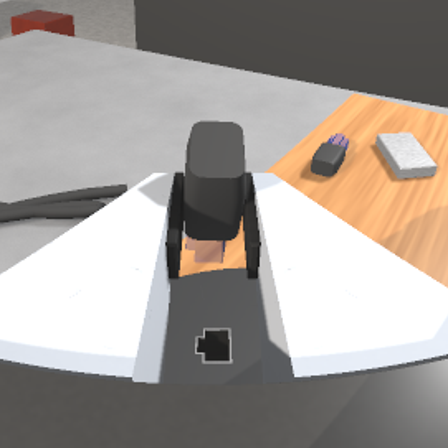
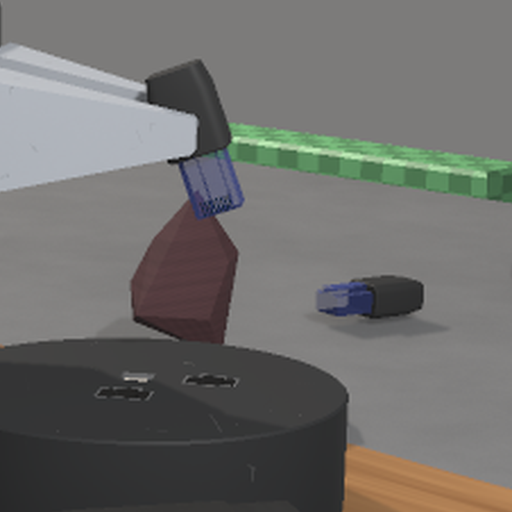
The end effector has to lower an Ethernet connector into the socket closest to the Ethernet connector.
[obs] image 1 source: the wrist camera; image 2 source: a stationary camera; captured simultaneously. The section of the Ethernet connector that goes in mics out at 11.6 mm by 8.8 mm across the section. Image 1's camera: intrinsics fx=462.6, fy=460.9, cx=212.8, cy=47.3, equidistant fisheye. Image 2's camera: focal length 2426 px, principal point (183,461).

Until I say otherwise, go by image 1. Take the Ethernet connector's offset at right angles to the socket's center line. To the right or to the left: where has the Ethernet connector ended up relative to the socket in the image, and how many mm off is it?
To the left, 2 mm
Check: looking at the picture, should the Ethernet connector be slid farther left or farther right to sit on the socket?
Farther right
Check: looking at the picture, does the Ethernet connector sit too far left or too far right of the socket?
Too far left
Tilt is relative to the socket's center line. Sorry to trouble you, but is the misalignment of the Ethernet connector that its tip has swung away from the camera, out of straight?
Yes
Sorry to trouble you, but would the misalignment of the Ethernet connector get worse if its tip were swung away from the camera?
Yes
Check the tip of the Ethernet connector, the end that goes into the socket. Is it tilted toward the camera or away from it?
Away from it
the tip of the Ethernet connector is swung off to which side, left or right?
left
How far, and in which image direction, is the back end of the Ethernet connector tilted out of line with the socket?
2.8° to the right
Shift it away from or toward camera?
Toward
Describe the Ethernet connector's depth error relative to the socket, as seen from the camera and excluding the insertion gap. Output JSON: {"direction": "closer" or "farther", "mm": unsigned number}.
{"direction": "farther", "mm": 1}
